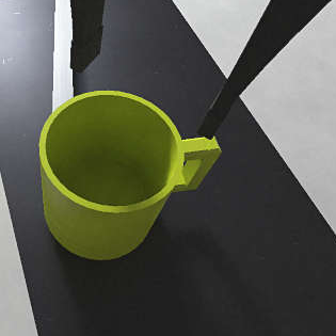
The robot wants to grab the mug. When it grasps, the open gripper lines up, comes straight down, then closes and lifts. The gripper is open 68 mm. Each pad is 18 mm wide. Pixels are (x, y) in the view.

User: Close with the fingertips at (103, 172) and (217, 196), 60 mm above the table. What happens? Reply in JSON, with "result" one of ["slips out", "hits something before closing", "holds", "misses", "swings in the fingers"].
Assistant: {"result": "holds"}
